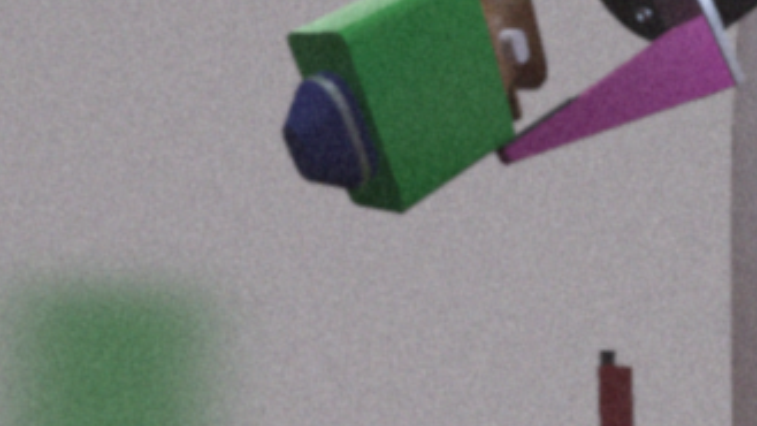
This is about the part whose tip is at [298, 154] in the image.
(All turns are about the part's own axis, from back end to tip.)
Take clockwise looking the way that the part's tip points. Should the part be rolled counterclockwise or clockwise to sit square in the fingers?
Clockwise
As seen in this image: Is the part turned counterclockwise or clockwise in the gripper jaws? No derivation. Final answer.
Clockwise
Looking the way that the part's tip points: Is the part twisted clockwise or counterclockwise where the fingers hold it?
Counterclockwise
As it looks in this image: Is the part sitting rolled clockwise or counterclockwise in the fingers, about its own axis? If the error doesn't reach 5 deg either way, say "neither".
Clockwise
